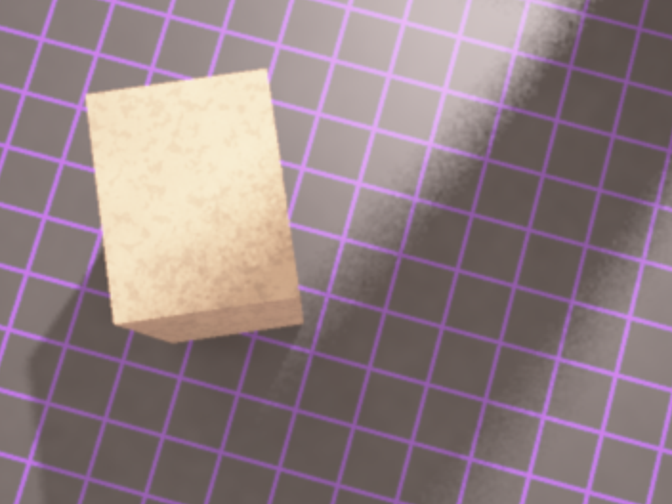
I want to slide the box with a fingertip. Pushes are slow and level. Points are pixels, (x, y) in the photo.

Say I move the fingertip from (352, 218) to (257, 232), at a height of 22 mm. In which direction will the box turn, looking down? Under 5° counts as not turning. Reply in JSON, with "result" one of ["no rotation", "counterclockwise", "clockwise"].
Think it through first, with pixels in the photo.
In the photo, it goes mostly left.
The center of mass is at (211, 227). Projected to the push's height, it's at (218, 238).
The push's line passes through the center of mass.
Pushing left, through the center of mass, slides it with almost no turn.
Answer: {"result": "no rotation"}
